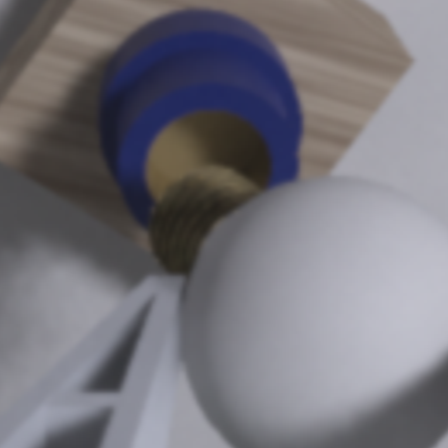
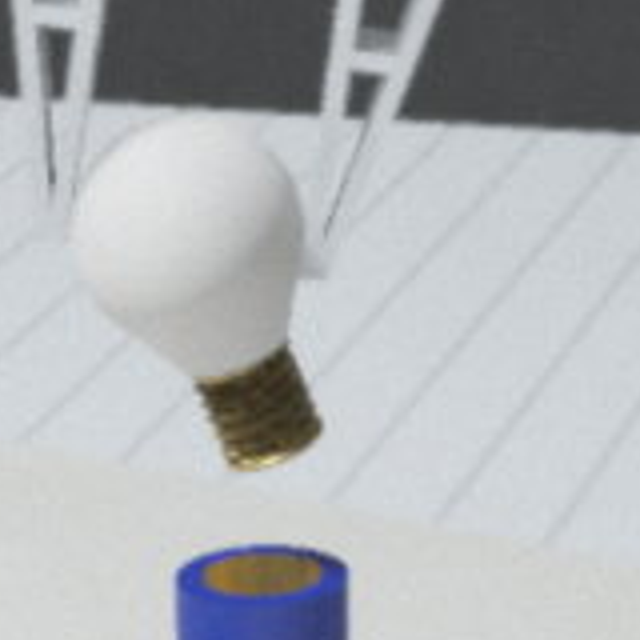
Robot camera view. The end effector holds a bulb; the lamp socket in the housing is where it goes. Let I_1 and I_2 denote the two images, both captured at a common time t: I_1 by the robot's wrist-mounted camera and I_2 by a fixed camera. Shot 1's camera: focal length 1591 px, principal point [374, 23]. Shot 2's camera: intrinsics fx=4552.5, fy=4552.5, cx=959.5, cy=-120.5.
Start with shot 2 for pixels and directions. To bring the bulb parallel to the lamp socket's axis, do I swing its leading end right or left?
left

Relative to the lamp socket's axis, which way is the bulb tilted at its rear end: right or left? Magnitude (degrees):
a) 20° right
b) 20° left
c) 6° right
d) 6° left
b

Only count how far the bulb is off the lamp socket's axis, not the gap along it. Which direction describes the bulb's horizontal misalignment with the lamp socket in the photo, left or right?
Right
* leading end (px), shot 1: [202, 222]
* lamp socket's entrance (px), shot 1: [209, 169]
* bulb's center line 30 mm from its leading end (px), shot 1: [351, 342]
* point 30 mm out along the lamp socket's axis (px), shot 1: [232, 289]
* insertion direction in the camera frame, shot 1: [-0.17, -0.27, 0.95]
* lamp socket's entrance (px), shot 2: [262, 574]
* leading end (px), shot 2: [276, 448]
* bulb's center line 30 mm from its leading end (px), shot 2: [177, 206]
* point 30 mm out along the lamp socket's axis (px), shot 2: [259, 315]
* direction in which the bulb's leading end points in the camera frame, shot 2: [0.32, 0.91, 0.26]
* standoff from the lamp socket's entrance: 14.6 mm
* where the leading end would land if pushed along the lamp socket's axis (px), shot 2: [277, 574]
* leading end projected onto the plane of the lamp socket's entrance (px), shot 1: [193, 169]
